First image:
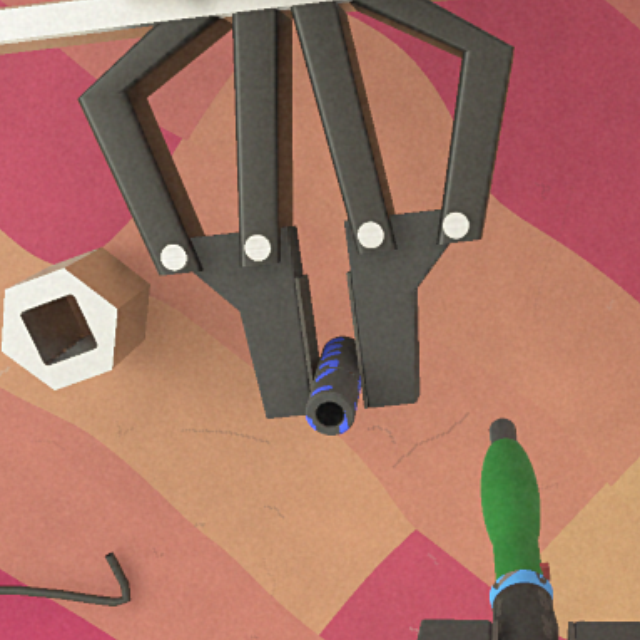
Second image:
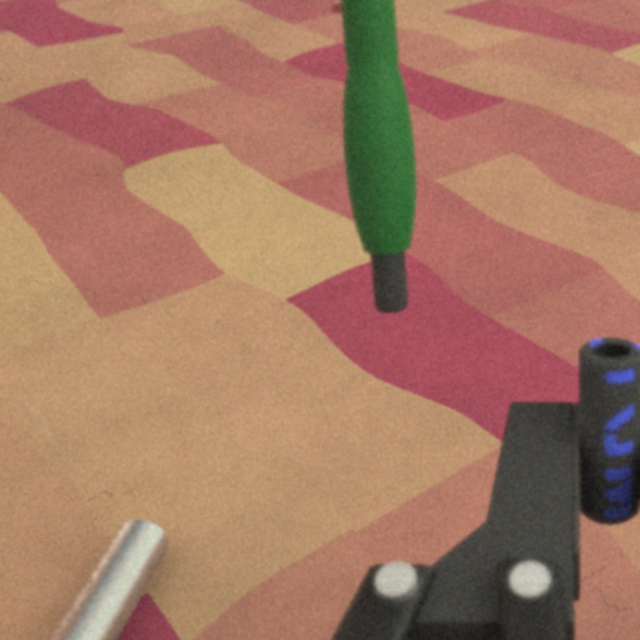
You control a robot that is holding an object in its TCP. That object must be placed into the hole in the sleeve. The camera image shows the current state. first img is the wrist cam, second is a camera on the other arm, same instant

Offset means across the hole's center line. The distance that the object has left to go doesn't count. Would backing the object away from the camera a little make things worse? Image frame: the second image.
Yes

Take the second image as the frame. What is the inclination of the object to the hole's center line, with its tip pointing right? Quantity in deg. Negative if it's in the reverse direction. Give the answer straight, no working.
2

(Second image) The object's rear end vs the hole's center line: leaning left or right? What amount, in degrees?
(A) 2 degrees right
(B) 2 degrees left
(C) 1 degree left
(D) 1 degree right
B

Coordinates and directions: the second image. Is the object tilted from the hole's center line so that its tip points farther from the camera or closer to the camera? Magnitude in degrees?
closer, 2 degrees

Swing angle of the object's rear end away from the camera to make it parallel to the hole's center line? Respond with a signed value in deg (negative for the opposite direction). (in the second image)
-2

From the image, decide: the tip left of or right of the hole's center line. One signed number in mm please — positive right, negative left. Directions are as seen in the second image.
-29

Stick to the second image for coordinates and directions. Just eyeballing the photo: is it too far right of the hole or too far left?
It's too far left.
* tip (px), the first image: (502, 427)
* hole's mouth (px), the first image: (330, 414)
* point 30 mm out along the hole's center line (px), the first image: (307, 510)
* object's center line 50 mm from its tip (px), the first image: (524, 623)
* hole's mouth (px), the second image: (611, 349)
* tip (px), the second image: (391, 308)
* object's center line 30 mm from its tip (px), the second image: (374, 85)
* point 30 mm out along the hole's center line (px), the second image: (614, 126)
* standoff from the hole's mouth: 4 mm
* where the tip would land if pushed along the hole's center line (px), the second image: (393, 338)
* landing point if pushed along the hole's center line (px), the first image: (501, 415)

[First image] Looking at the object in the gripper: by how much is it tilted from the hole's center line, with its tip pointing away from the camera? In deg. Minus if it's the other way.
-1

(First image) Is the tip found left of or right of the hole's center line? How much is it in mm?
right, 30 mm

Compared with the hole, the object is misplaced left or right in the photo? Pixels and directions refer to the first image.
Right
